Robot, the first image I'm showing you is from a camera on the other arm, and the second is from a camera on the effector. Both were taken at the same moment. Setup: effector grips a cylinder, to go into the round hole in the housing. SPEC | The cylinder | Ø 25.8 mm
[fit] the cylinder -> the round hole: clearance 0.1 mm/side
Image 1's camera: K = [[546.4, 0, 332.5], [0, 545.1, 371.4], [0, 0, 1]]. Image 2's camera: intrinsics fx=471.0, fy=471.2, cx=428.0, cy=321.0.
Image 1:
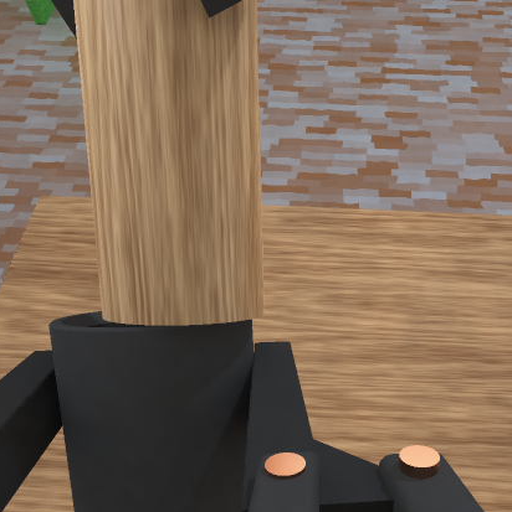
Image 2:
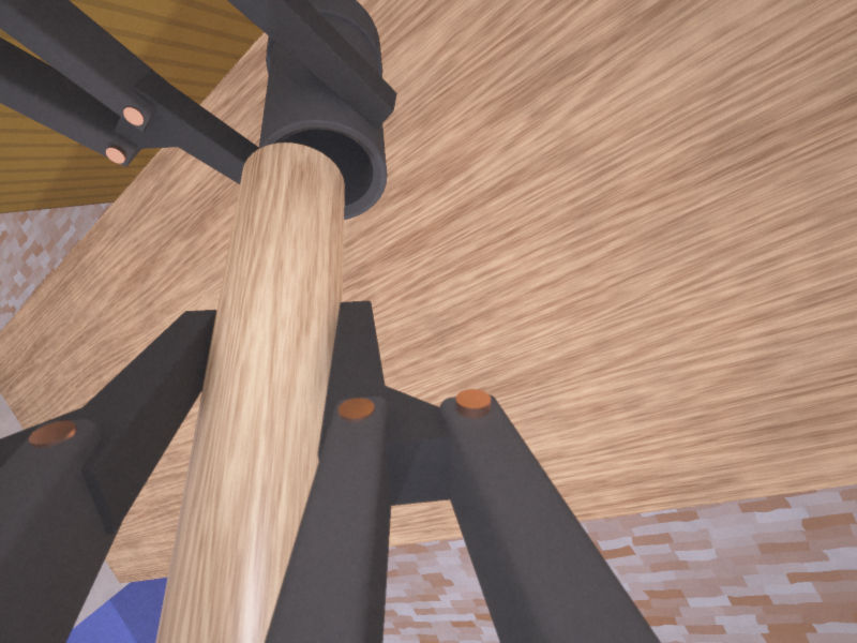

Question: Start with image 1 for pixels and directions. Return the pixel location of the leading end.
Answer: (186, 314)

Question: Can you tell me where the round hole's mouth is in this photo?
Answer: (155, 315)

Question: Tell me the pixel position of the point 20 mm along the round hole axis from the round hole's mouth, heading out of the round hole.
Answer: (144, 195)

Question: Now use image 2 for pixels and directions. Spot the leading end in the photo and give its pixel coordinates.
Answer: (294, 184)

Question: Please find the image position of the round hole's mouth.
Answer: (323, 177)

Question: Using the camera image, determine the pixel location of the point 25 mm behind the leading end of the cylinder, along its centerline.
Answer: (287, 258)

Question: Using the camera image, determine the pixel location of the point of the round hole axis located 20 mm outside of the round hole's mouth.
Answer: (322, 234)

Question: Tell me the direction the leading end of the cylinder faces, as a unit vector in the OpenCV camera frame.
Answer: [-0.08, -0.85, 0.52]

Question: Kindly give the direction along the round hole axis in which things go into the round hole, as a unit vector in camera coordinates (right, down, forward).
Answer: [-0.11, -0.84, 0.53]

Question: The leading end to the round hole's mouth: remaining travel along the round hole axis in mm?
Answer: 0.5 mm

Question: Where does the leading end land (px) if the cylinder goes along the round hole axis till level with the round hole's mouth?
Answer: (294, 182)

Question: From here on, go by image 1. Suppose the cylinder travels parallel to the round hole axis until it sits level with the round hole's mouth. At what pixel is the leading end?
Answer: (186, 317)

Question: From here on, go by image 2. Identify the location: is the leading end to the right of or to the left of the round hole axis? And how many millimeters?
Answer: 7.3 mm left

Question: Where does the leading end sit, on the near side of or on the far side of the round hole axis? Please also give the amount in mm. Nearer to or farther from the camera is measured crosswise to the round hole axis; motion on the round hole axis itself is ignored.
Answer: 2.9 mm to the far side

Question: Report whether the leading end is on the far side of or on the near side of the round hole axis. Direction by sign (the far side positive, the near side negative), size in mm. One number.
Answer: 2.9

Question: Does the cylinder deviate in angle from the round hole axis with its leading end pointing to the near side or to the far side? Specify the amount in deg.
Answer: 1.0° to the near side

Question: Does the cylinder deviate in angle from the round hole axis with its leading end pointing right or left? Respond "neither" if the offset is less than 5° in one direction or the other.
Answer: neither

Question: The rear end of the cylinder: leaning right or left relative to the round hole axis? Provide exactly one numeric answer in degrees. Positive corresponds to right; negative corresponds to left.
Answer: -1.3

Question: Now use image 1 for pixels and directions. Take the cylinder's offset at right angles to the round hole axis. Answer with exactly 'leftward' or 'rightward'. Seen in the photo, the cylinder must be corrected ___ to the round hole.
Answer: leftward

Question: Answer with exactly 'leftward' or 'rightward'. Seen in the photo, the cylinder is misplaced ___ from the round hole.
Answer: rightward
